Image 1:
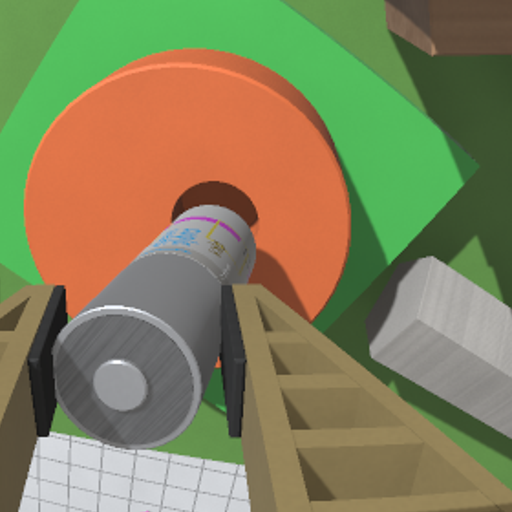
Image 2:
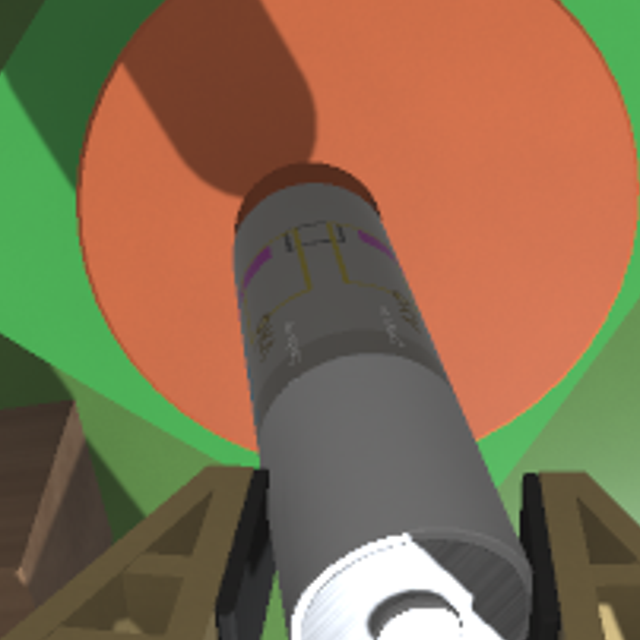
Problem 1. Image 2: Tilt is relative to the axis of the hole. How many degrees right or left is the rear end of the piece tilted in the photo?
2° right.
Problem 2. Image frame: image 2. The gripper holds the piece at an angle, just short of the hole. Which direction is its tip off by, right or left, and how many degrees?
Left, 2 degrees
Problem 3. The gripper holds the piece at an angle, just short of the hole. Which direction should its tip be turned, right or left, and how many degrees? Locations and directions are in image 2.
Right, 2 degrees
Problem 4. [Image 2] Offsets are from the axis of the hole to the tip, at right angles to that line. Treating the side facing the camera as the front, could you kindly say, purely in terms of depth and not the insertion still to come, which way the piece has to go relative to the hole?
Toward the back
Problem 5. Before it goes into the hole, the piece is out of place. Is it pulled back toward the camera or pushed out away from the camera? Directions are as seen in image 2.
Pulled back
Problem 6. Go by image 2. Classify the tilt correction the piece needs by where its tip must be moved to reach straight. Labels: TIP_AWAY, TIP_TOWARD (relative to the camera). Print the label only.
TIP_AWAY
